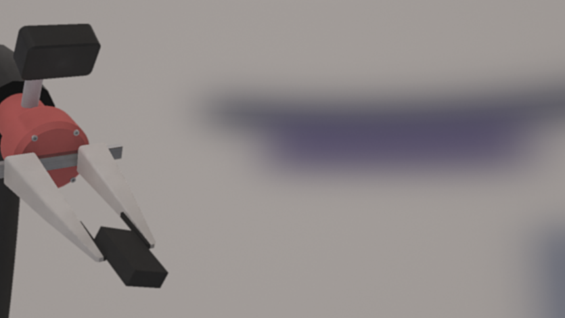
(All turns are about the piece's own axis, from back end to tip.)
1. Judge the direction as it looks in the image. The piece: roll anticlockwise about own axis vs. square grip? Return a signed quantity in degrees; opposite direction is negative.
-22.5
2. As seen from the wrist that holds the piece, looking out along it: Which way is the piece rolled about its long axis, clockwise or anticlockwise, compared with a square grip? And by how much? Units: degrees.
22.5 degrees anticlockwise
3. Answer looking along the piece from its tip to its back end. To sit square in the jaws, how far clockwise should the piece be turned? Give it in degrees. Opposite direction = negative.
-22.5
